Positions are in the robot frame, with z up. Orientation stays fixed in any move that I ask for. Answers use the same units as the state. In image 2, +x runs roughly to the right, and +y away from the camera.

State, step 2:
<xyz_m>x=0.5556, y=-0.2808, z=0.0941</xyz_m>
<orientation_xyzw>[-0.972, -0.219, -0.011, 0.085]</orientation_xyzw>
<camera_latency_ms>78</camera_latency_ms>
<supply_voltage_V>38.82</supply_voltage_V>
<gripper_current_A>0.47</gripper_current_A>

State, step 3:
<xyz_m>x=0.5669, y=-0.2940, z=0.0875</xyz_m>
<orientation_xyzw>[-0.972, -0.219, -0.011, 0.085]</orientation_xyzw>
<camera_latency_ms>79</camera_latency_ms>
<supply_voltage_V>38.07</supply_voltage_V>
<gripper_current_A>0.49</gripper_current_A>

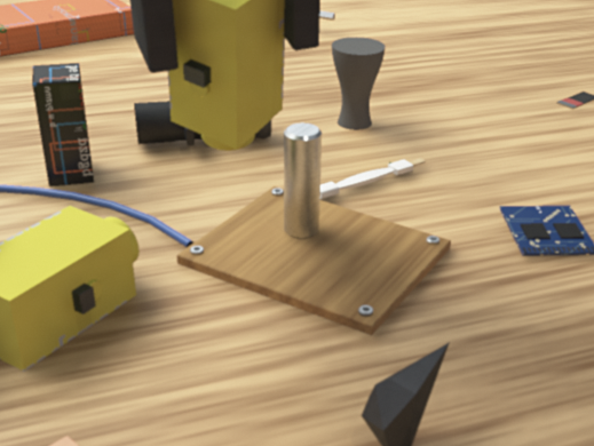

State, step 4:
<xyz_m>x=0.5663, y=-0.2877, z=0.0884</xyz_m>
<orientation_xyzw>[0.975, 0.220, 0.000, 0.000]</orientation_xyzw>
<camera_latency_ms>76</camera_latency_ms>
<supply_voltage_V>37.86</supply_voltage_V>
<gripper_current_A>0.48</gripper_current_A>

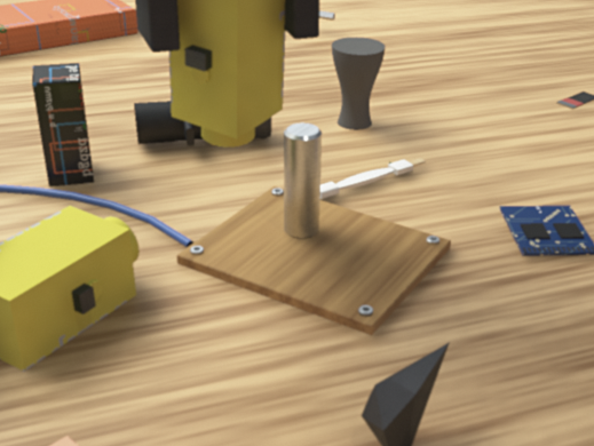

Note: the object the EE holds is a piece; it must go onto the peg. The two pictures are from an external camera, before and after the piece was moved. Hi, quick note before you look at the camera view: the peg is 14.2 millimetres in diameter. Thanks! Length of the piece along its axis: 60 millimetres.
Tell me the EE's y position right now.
-0.2877 m
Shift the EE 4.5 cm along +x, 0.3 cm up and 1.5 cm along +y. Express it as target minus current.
x=0.0450, y=0.0150, z=0.0030
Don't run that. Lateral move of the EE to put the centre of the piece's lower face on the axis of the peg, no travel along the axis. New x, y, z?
x=0.5920, y=-0.2741, z=0.0884
